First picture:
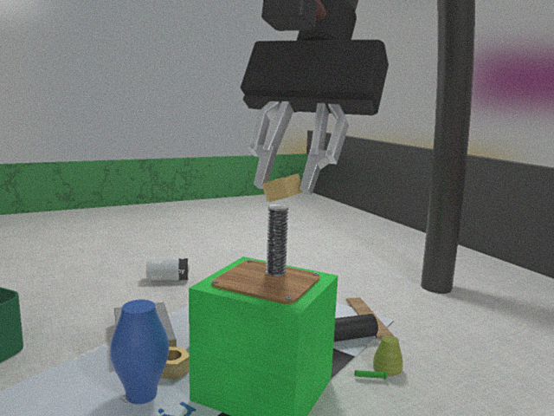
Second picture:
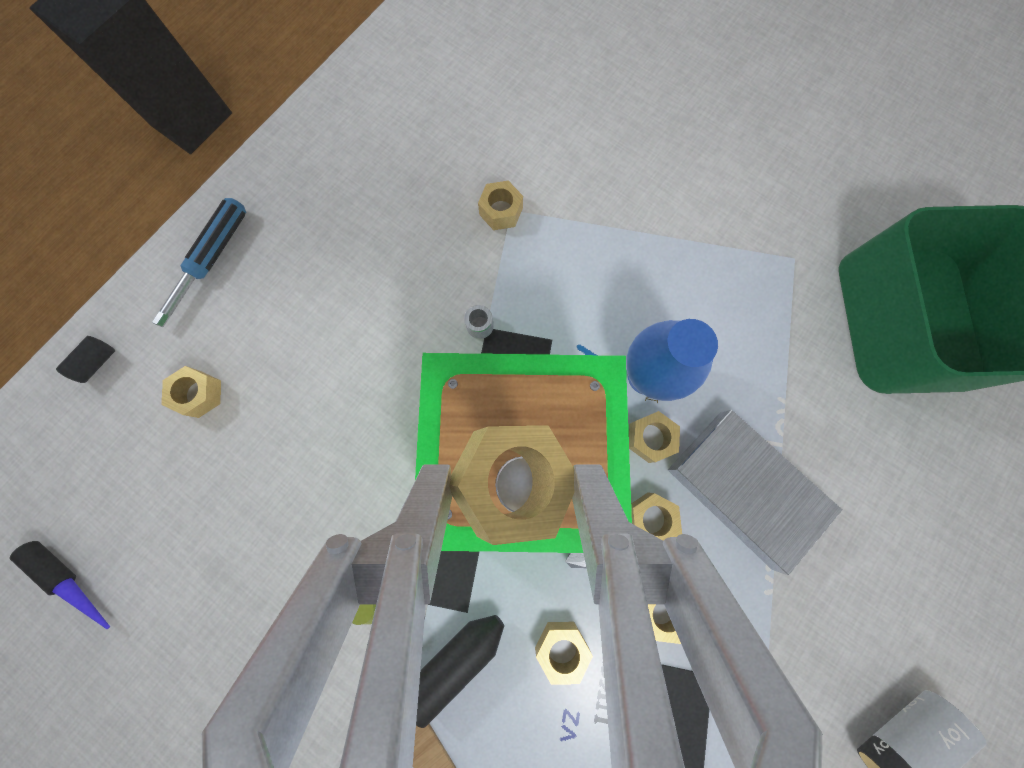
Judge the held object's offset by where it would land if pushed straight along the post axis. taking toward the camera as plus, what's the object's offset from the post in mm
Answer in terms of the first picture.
+4 mm

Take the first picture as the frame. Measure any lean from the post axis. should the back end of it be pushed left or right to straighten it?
right

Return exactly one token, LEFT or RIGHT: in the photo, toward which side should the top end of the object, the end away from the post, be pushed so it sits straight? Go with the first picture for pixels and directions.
RIGHT

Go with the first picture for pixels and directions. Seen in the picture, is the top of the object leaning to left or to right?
left

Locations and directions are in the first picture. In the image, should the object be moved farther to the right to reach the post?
No

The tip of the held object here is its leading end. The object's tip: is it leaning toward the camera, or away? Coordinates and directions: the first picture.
toward
